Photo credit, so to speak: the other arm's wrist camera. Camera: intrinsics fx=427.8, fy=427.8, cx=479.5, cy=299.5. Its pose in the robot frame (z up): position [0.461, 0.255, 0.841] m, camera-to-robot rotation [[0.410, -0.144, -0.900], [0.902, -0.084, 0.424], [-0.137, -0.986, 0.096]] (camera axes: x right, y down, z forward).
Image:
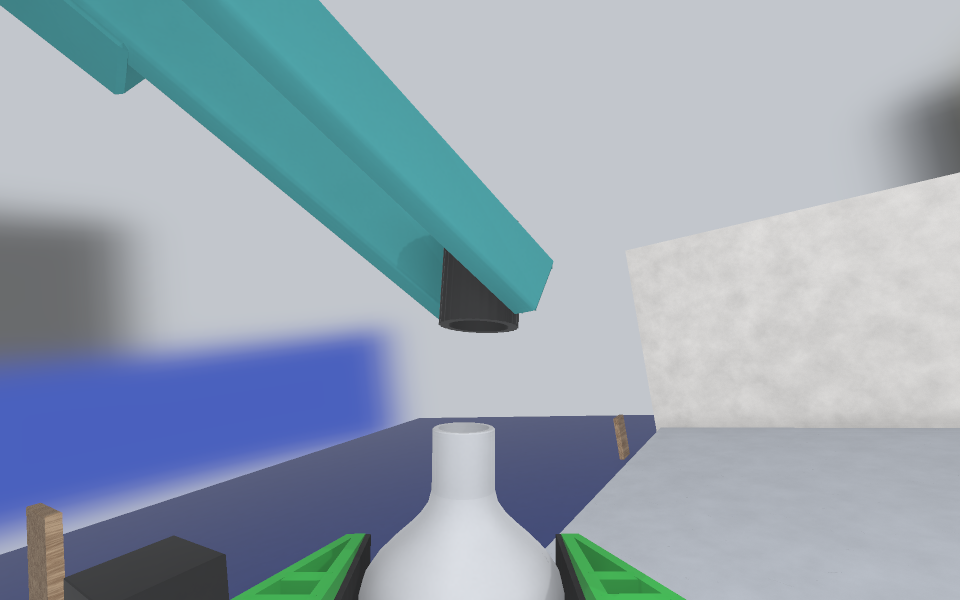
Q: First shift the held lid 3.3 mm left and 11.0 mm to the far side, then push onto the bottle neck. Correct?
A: Not yet. That move goes the wrong way. Tilt the held lid's back end 2° left and 7° to the near side, pivoting on its leading end. Move the held lid 3.3 mm left and 11.0 mm to the near side. Then guide it straight on.
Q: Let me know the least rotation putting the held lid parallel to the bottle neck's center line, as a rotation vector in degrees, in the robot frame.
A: [5, 6, -1]
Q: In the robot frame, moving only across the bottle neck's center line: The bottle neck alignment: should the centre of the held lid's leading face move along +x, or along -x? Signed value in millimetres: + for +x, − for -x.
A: 8.9
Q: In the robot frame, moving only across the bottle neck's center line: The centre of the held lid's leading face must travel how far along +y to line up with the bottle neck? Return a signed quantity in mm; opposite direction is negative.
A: -7.3
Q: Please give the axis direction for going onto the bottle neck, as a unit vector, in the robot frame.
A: [-0.04, -0.14, -0.99]
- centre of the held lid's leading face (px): (478, 326)
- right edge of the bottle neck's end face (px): (494, 427)
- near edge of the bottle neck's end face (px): (463, 433)
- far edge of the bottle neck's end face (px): (464, 422)
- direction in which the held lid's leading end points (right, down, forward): [-0.04, 0.97, -0.24]
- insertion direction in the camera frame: [0.00, 0.99, -0.11]
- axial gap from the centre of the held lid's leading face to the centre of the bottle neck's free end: 22.6 mm
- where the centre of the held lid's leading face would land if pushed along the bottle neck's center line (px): (478, 419)
